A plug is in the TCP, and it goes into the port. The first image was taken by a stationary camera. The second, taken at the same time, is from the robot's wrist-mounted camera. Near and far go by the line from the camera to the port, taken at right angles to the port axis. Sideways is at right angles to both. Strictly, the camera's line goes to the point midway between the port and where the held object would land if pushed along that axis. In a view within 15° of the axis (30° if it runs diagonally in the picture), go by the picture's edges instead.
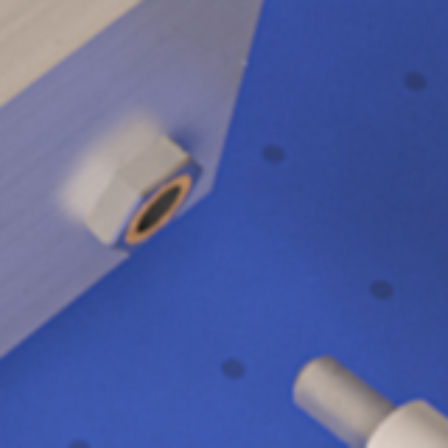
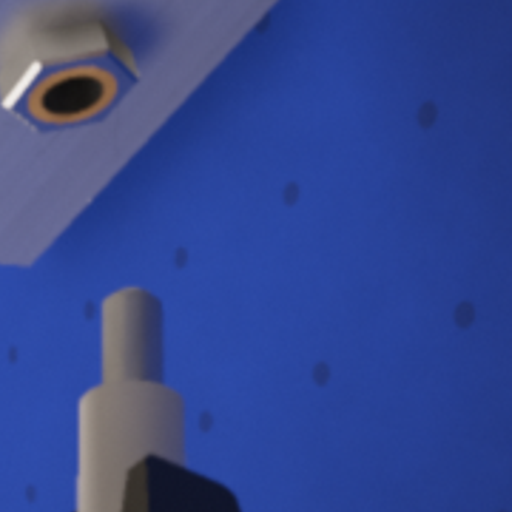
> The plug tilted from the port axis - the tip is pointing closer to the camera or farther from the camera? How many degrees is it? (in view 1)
farther, 14 degrees
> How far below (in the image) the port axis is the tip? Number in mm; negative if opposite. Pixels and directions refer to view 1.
2.0
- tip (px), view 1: x=308, y=375
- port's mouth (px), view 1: x=158, y=209
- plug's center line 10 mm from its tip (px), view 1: x=387, y=437
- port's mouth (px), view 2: x=72, y=95
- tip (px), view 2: x=132, y=298
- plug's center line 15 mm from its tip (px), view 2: x=132, y=446
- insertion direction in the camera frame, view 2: [-0.23, -0.92, 0.32]
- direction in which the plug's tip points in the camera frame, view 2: [0.01, -0.91, 0.42]
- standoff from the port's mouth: 21.0 mm
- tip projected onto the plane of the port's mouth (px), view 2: x=79, y=106
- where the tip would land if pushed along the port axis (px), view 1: x=146, y=225
